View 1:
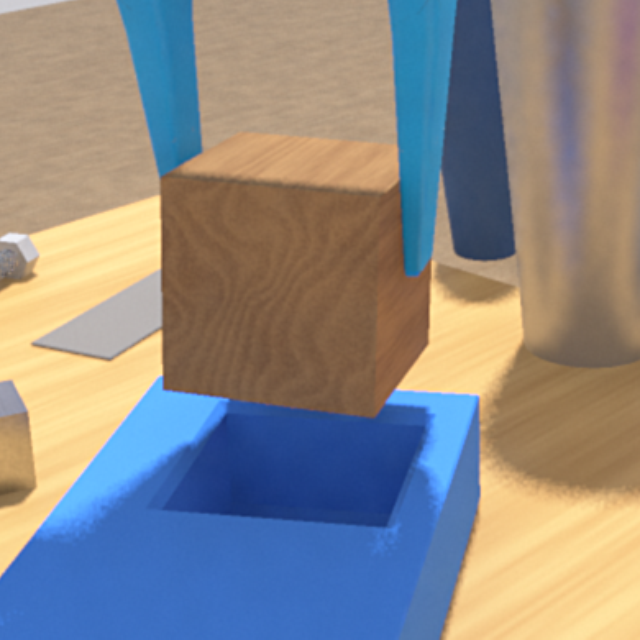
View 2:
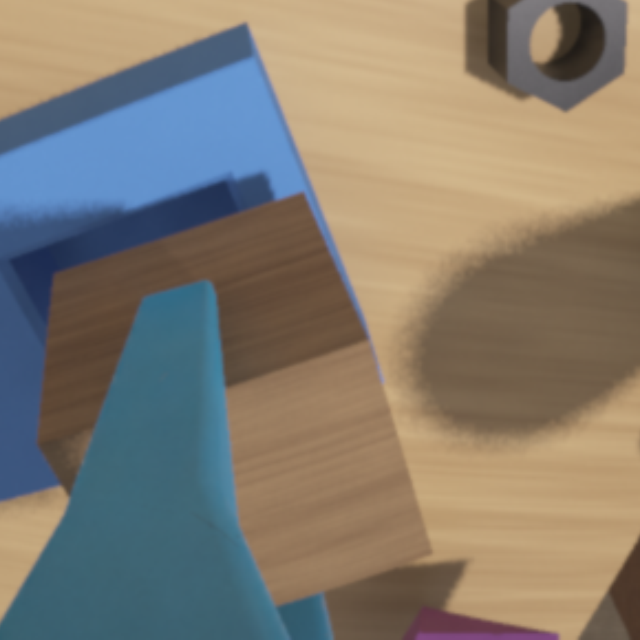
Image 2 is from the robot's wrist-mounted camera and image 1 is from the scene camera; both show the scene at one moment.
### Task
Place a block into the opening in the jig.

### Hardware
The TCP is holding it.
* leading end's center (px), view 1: (301, 366)
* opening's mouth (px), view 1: (298, 458)
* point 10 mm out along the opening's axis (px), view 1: (296, 414)
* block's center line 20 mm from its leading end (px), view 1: (302, 275)
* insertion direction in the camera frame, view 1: [0.04, 0.95, 0.31]
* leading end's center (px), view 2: (218, 335)
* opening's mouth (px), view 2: (161, 321)
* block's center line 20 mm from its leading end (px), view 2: (231, 405)
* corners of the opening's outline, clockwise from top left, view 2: (6, 264), (225, 183), (308, 370), (107, 436)
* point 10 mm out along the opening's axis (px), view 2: (159, 350)
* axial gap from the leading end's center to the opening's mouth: 14.9 mm
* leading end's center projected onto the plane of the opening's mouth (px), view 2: (217, 293)
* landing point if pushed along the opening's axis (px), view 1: (304, 431)

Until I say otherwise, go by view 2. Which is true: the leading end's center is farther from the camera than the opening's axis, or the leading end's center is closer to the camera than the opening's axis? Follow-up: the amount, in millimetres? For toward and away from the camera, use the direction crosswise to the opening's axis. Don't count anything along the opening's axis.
6.8 mm closer

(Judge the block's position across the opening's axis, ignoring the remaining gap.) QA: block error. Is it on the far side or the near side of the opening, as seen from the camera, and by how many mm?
Near side, 6.8 mm

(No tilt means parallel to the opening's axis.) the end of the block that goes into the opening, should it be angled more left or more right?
right

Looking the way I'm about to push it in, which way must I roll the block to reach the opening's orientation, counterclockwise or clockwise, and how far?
Counterclockwise, 4°.

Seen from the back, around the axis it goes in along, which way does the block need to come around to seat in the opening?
Counterclockwise
